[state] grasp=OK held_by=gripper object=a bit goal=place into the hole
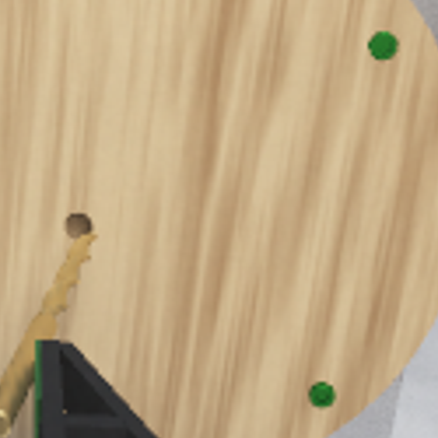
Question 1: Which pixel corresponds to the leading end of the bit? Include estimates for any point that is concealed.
(87, 238)
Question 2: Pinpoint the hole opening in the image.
(78, 226)
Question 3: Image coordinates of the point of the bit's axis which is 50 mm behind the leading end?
(23, 368)
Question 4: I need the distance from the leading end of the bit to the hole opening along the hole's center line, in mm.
2 mm
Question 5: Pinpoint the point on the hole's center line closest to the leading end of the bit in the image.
(77, 229)
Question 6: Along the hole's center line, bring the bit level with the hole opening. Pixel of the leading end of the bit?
(88, 235)
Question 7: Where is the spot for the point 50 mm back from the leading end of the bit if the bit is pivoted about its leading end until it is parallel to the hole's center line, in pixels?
(41, 366)
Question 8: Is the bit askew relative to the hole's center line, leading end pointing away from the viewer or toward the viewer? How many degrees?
toward, 2 degrees
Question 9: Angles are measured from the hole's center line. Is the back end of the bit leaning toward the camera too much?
No
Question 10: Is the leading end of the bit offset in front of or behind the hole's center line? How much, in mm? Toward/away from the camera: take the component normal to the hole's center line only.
behind, 1 mm
